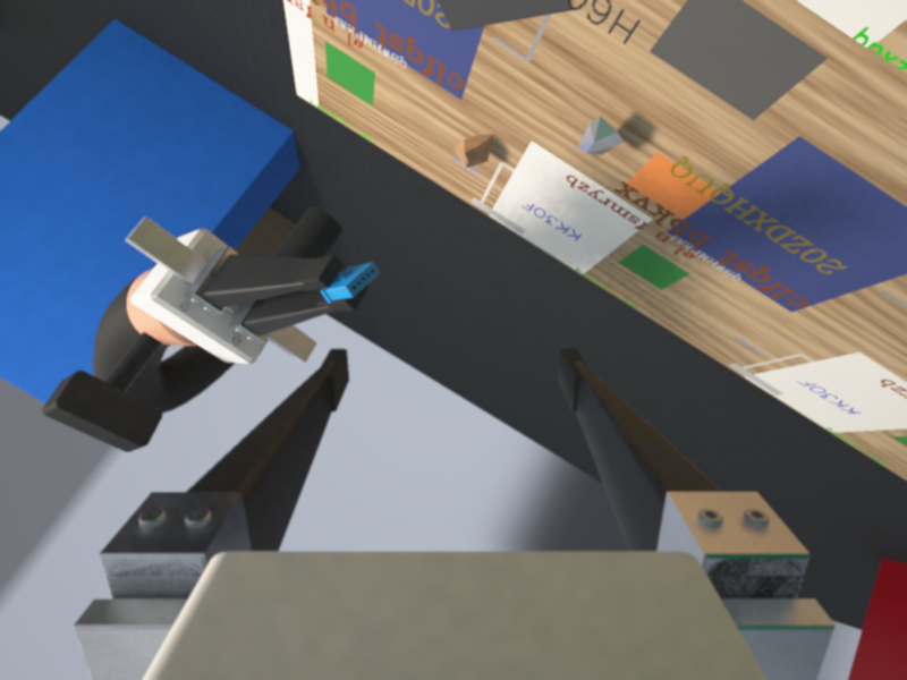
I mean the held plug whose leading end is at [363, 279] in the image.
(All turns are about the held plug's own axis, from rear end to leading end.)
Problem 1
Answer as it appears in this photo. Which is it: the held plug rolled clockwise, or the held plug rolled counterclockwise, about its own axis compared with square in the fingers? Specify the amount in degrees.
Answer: Clockwise, 18 degrees
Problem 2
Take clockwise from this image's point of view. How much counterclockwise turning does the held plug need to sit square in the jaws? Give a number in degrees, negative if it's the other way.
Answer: 18
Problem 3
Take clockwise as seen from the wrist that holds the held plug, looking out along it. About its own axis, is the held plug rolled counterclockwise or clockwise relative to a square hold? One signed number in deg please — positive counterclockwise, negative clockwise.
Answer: 18
